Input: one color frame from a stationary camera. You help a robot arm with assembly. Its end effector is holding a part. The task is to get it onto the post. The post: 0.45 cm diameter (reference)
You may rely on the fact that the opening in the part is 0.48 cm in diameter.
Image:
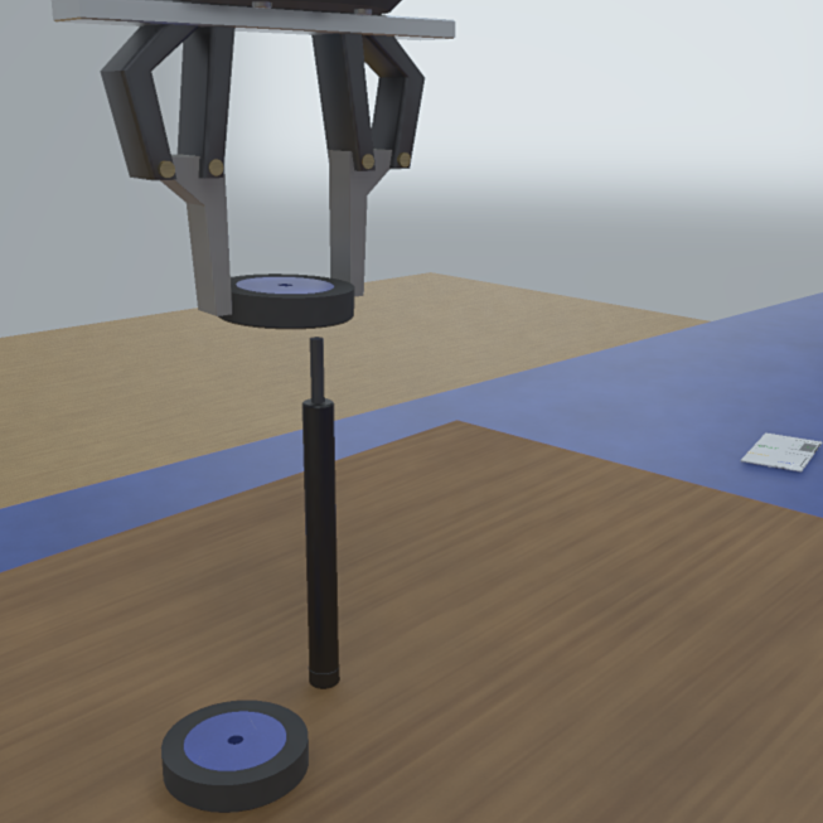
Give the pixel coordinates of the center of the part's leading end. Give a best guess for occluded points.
(285, 315)
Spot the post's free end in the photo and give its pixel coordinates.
(316, 338)
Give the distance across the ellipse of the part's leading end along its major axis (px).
139 px
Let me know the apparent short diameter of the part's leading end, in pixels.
27 px
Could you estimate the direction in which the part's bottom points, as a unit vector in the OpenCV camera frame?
[-0.05, 0.96, 0.28]
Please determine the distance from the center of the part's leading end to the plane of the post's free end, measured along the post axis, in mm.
6.5 mm
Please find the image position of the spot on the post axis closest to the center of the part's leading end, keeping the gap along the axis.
(316, 318)
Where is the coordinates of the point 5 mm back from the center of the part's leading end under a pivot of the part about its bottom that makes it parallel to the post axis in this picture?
(284, 300)
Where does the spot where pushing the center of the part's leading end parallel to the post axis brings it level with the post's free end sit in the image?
(285, 335)
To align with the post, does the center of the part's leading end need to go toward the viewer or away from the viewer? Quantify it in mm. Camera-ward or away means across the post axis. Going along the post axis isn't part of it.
toward, 4.8 mm
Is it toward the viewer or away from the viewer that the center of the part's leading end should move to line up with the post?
toward
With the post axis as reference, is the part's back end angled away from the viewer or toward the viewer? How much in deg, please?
0°
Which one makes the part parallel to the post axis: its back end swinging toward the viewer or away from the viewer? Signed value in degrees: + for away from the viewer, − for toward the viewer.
0
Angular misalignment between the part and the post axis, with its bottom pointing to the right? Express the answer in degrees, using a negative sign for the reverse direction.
-2
